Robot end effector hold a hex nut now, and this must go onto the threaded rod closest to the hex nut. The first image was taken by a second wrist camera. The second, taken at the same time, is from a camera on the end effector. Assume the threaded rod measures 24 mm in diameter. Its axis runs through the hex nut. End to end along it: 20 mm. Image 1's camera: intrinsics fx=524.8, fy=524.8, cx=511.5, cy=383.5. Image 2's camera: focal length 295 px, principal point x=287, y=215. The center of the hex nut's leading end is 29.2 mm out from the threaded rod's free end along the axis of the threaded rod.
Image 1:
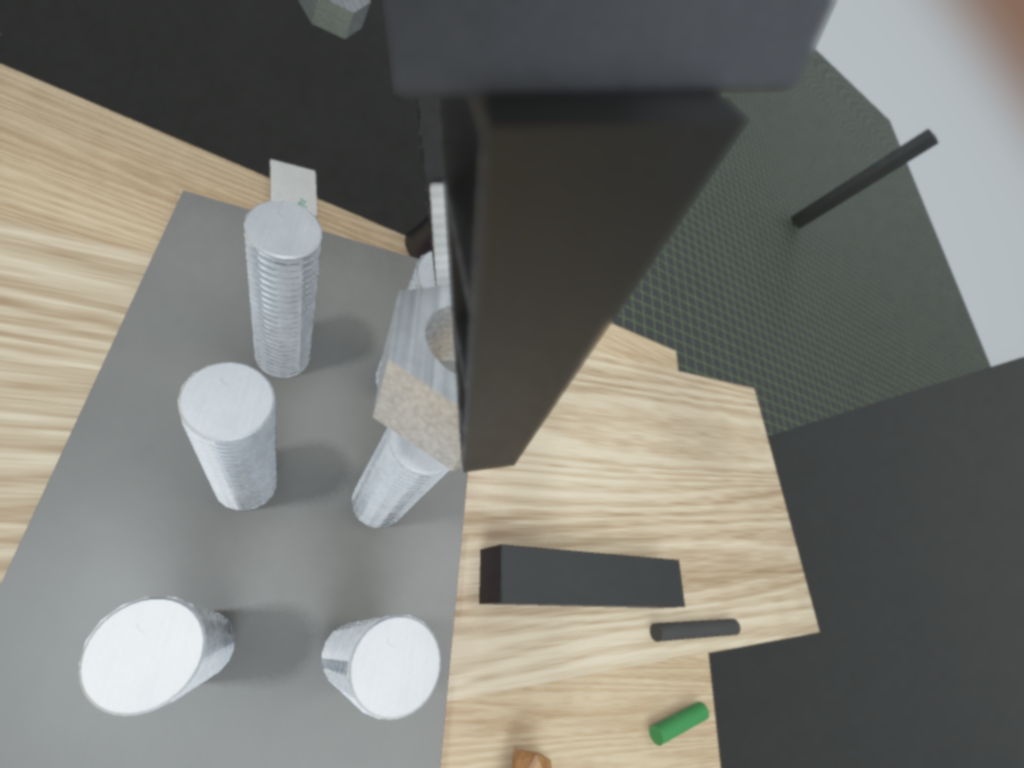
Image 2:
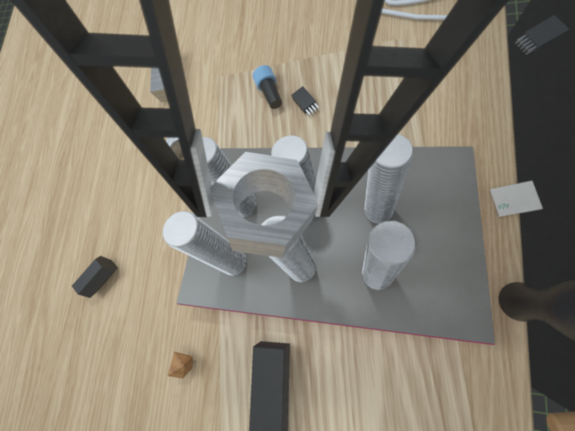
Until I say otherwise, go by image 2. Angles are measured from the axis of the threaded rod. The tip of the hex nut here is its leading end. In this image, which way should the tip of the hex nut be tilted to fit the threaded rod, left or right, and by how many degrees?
Right, 16 degrees

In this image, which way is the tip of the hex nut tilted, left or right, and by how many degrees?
Left, 16 degrees

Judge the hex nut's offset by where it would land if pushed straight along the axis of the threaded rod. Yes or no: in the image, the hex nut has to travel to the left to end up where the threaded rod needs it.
Yes

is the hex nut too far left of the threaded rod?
no
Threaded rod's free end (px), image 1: x=427, y=436
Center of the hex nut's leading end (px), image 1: x=454, y=396
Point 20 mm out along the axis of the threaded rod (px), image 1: x=445, y=413
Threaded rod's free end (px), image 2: x=276, y=234
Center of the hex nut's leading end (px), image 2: x=264, y=214
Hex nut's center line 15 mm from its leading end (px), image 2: x=264, y=201
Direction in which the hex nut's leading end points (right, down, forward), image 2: [-0.07, 0.37, 0.93]
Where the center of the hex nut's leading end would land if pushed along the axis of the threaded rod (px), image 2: x=278, y=234
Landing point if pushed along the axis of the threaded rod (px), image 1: x=427, y=433

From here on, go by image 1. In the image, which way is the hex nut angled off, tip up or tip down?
Tip down

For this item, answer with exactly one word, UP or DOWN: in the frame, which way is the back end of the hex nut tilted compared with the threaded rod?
UP
